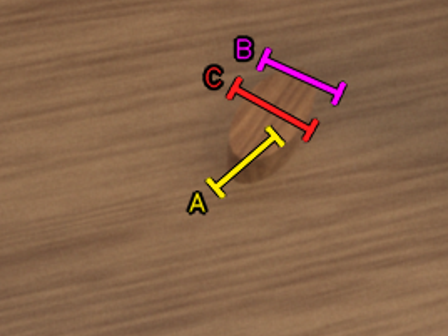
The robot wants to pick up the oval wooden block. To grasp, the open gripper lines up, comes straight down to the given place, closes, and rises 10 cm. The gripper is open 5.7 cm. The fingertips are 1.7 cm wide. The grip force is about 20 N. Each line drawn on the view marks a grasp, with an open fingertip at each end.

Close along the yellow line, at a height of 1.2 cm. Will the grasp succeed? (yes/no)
no
